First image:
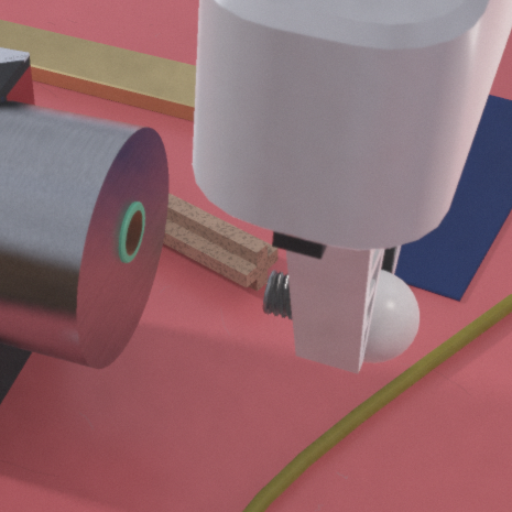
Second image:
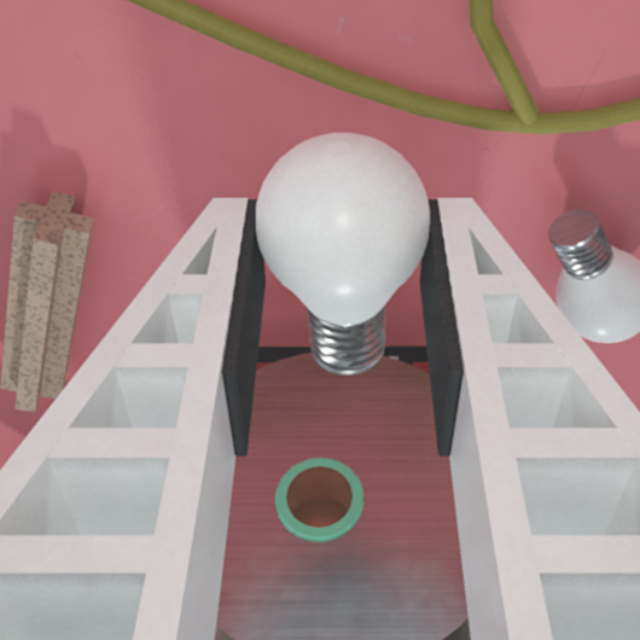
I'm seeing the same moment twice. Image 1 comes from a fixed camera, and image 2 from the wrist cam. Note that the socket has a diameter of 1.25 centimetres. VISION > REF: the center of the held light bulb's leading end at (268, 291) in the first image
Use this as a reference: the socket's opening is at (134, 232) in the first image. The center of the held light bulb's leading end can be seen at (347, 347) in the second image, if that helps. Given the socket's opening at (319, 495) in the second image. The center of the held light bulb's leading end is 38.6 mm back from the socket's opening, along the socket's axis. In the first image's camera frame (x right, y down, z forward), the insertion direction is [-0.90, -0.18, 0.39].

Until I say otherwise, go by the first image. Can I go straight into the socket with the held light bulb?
Not yet. Tilt the held light bulb's rear end 2.7 deg towards the camera, pivoting on its leading end. Shift the held light bulb 7.0 mm up in the image. Then guide it straight in.
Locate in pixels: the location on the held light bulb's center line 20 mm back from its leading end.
(346, 309)
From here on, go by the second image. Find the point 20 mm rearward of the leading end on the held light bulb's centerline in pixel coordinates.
(344, 254)
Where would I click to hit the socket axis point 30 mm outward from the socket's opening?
(315, 404)
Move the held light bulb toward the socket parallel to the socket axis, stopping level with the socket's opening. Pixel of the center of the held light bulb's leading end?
(346, 472)
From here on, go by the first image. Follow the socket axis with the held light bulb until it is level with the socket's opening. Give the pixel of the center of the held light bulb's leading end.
(128, 258)
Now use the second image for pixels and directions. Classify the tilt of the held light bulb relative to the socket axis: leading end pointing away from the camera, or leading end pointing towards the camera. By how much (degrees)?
2.1 deg towards
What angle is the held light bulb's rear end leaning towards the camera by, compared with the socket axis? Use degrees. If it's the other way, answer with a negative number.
-2.1
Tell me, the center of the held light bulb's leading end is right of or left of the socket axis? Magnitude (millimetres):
5.3 mm right
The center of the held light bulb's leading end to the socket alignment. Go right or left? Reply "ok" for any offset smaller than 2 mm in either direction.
Left
